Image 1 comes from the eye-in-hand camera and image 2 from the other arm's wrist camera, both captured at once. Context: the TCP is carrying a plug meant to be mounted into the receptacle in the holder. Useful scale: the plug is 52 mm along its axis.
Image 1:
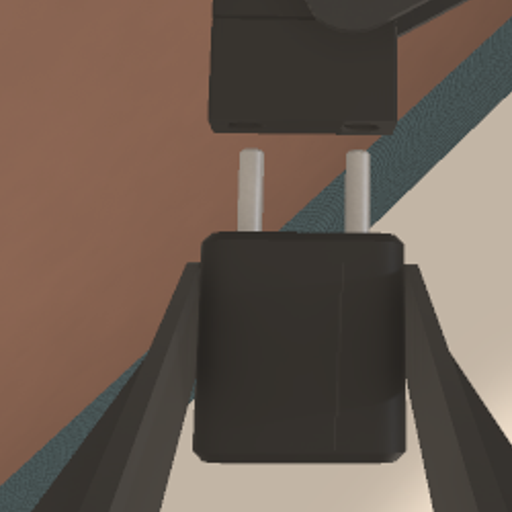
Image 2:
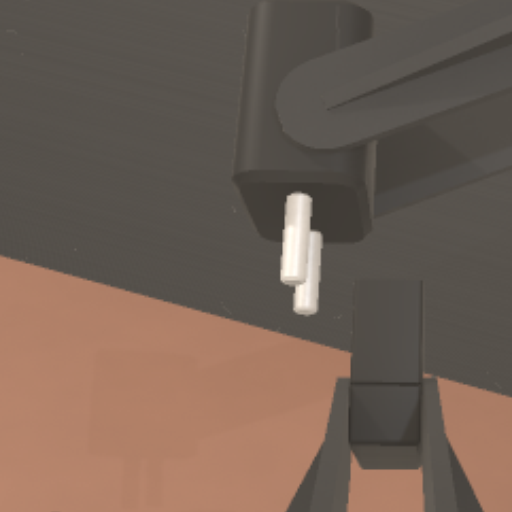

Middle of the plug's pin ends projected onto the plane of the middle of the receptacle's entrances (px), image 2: [299, 303]
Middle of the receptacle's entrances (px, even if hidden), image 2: [391, 304]
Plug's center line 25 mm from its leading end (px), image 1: [302, 292]
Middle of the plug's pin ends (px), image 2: [299, 298]
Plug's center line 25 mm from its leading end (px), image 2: [308, 167]
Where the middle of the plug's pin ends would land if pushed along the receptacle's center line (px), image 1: [305, 146]
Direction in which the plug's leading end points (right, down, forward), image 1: [0.00, -0.96, 0.26]
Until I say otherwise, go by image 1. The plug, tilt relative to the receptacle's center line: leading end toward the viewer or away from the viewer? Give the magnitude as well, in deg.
0°
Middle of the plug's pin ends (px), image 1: [305, 150]
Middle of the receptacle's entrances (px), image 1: [302, 127]
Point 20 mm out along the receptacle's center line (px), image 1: [300, 250]
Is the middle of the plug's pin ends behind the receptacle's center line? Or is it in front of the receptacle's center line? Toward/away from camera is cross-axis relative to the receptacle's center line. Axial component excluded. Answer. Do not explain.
Behind
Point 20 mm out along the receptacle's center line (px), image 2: [394, 199]
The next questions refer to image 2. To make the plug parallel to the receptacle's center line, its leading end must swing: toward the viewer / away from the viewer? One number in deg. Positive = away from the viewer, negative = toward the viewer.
0
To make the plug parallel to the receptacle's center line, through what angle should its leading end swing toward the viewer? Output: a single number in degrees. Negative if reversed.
0
